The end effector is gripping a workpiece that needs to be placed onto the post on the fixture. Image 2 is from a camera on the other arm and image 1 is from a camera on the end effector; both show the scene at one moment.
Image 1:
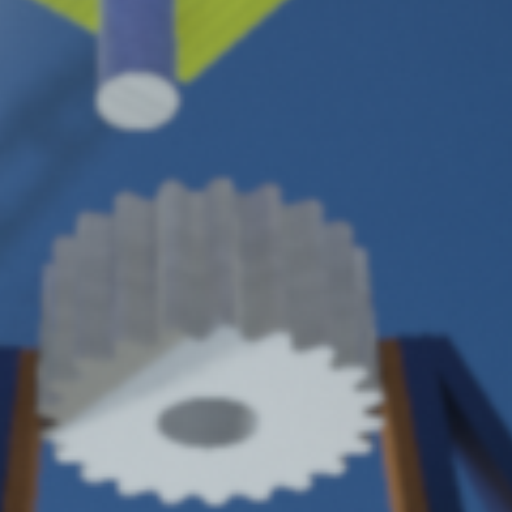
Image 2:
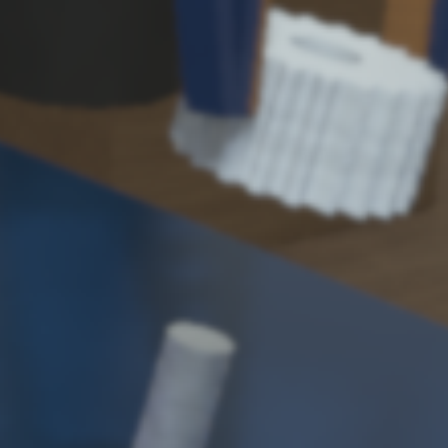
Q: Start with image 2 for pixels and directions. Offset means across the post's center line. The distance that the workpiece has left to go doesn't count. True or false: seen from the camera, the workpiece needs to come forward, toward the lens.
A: True
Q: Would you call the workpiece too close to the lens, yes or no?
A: No
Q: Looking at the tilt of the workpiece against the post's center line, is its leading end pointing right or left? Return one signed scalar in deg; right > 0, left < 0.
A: 0
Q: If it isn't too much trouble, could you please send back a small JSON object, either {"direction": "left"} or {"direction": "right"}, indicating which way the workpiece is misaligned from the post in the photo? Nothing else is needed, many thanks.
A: {"direction": "right"}
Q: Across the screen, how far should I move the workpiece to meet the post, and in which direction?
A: 4.6 mm to the left
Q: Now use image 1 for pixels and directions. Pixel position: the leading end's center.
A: [204, 282]
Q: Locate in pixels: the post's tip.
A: [137, 101]
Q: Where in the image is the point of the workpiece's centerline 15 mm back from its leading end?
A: [208, 420]
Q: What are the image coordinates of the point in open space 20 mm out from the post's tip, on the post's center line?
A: [136, 257]
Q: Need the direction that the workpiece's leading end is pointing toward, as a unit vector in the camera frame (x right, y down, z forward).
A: [0.04, -0.82, 0.58]
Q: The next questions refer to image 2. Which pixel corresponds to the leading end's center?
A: [291, 168]
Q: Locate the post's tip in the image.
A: [201, 338]
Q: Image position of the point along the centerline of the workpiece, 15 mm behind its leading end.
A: [325, 52]
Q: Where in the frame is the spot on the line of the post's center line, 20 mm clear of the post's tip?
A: [245, 184]
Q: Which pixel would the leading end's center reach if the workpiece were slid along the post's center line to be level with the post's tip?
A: [241, 337]
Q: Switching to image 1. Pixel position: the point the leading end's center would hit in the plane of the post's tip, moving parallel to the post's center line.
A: [198, 106]
